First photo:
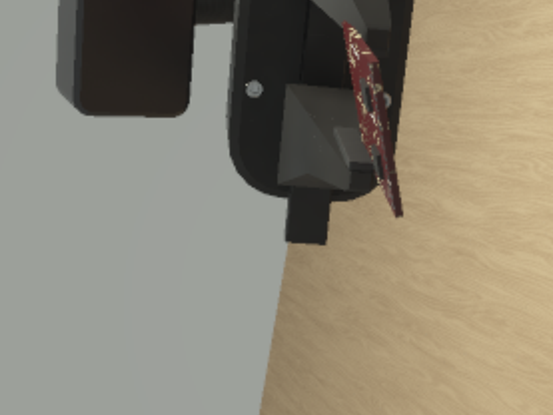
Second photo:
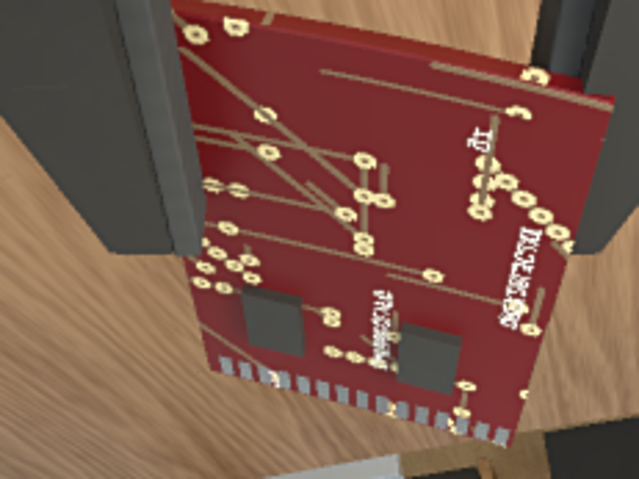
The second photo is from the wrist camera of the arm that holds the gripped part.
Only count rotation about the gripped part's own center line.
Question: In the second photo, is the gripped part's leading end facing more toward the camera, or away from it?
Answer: away

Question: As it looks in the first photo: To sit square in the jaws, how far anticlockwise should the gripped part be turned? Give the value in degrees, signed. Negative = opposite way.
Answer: -16
